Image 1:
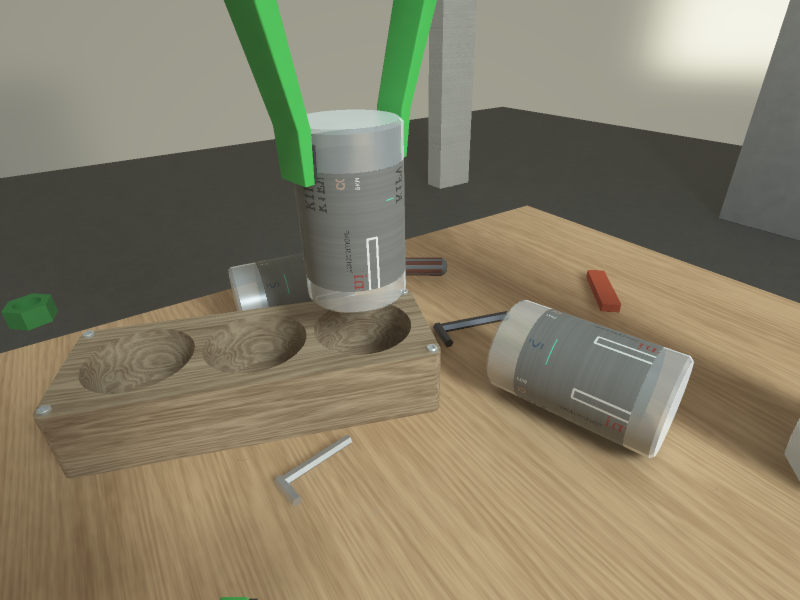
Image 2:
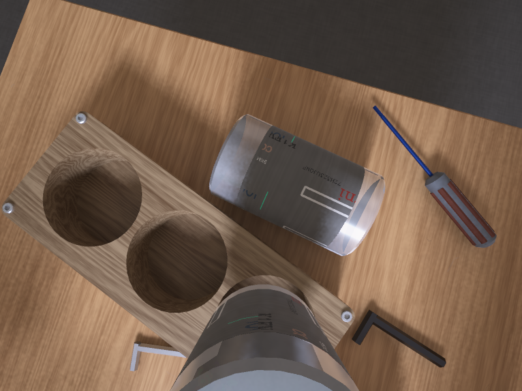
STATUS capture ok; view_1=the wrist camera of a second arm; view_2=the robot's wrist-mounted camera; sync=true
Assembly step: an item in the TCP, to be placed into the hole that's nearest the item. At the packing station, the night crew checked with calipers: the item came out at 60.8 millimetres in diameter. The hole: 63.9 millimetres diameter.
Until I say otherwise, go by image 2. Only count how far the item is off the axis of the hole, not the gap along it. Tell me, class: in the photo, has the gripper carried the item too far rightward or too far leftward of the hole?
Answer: It has carried it too far leftward.

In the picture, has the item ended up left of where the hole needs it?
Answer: Yes

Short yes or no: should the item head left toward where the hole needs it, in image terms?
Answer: No
